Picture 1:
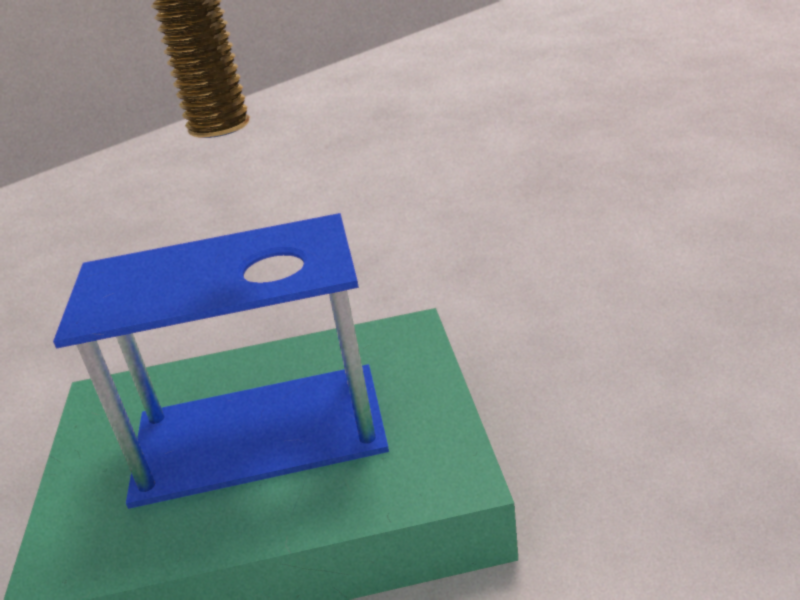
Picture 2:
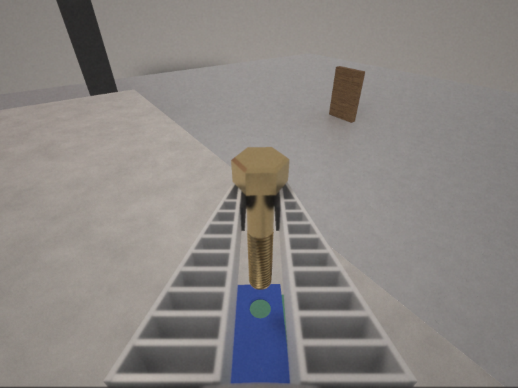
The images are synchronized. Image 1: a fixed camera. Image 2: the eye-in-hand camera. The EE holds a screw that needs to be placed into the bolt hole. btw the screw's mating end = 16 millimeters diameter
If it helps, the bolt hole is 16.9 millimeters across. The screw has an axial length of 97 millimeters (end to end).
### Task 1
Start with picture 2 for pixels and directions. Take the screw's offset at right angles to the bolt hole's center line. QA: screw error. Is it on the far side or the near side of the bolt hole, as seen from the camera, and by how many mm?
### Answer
Near side, 4.5 mm
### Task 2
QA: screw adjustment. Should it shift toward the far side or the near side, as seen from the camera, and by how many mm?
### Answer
Far side, 4.5 mm
